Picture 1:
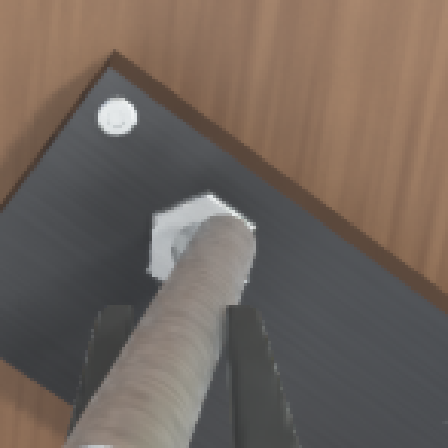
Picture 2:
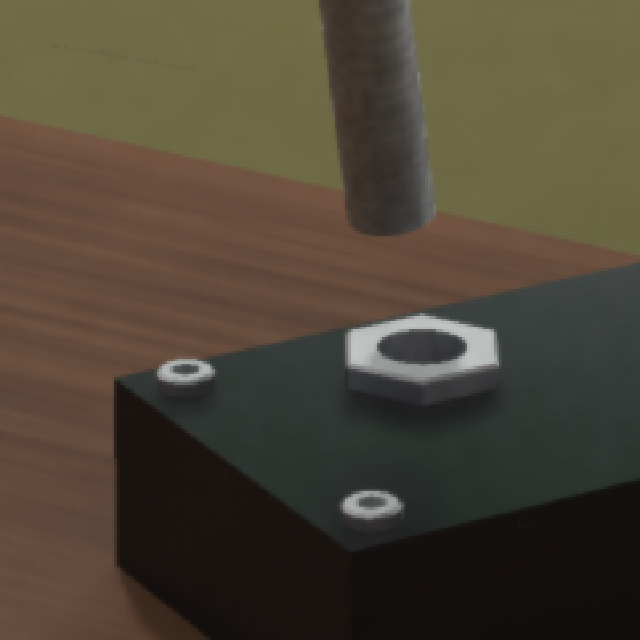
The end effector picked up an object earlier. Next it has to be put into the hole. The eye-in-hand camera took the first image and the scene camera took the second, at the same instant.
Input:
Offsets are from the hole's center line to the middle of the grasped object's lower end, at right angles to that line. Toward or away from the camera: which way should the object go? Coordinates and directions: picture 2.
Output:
Toward the camera
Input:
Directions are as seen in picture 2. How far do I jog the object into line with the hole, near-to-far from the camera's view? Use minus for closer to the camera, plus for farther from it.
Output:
-4.5 mm
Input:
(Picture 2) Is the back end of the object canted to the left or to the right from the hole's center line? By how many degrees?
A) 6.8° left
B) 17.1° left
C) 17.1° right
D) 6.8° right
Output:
A
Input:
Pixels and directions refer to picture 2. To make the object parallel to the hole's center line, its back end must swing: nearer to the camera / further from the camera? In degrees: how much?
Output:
Further, 7.1°
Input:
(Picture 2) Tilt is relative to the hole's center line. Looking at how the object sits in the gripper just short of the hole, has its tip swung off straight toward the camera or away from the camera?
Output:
Its tip has swung 7.1° away from the camera.
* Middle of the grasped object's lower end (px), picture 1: (224, 245)
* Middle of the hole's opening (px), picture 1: (201, 250)
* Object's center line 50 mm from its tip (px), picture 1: (172, 353)
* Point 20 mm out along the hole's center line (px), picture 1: (206, 292)
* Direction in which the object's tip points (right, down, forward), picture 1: [0.16, -0.18, 0.97]
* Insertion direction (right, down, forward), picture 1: [0.00, -0.24, 0.97]
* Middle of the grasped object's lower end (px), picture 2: (391, 214)
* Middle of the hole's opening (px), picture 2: (422, 346)
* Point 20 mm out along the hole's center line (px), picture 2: (424, 172)
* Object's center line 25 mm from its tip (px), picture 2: (364, 5)
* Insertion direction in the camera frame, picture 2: [-0.06, 0.94, 0.34]
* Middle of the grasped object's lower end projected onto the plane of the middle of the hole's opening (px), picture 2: (390, 330)
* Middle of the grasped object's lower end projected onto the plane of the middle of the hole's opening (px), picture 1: (219, 221)
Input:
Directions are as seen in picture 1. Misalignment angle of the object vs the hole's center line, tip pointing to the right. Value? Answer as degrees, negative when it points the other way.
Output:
8.5
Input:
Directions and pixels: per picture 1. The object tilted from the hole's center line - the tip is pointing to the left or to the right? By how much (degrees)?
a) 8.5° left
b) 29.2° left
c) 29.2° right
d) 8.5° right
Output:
d
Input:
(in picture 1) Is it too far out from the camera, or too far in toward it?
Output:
Too far in toward the camera, 4.4 mm.
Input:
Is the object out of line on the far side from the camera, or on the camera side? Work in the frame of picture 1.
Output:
On the camera side, 4.4 mm.
